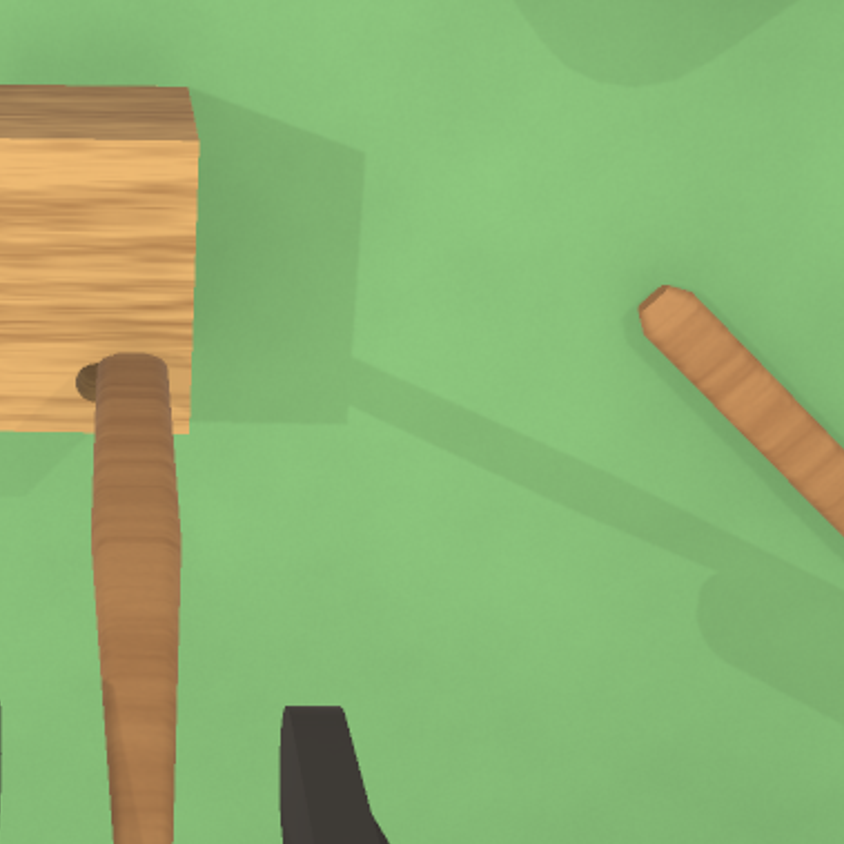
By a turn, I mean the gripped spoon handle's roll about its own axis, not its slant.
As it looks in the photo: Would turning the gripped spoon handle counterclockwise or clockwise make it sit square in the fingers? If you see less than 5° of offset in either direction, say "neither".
neither
